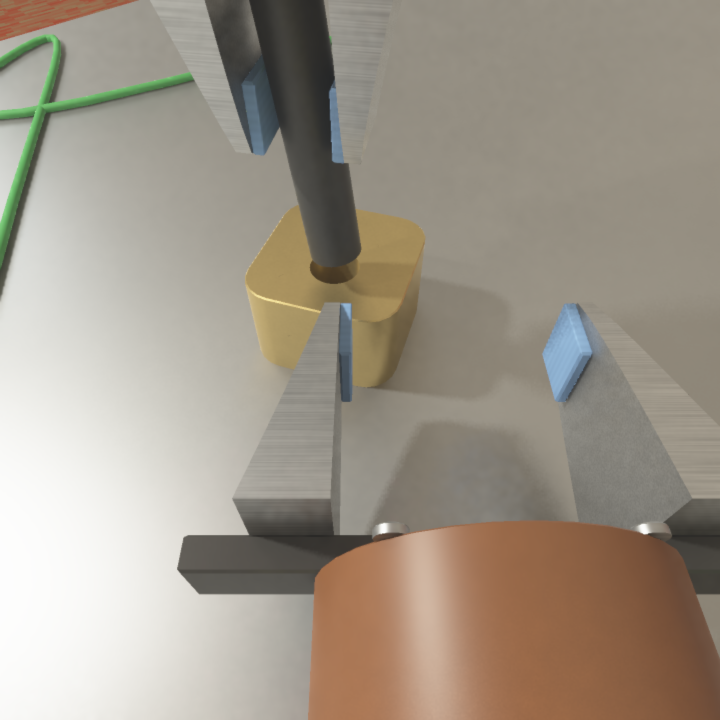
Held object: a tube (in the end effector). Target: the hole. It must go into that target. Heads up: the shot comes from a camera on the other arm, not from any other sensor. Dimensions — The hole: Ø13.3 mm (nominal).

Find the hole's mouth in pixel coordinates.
(334, 266)
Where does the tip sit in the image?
(335, 250)
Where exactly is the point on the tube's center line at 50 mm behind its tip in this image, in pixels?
(291, 24)
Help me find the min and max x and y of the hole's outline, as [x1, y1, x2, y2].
[309, 250, 359, 283]
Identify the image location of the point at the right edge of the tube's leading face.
(361, 247)
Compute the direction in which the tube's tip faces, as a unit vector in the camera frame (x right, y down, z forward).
[0.13, 0.66, 0.74]
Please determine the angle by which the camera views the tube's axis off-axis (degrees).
54°
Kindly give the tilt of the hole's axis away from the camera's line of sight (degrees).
48°
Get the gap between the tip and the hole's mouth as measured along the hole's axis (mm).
9 mm
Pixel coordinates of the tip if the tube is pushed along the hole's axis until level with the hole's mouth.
(337, 276)
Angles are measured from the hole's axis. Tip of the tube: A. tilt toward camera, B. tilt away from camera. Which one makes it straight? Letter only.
B
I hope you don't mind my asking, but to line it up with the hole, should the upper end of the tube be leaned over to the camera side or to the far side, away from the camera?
Camera side
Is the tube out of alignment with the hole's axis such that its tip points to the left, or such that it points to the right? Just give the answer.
right
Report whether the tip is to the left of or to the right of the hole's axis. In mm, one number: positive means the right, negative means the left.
1
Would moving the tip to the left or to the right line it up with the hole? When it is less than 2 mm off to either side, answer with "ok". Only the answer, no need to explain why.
ok
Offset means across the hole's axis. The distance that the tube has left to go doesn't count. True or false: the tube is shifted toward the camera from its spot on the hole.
True
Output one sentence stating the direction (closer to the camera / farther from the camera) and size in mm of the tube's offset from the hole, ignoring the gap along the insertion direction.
The tube is 4 mm closer to the camera.
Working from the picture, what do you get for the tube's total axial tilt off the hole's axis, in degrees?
8°
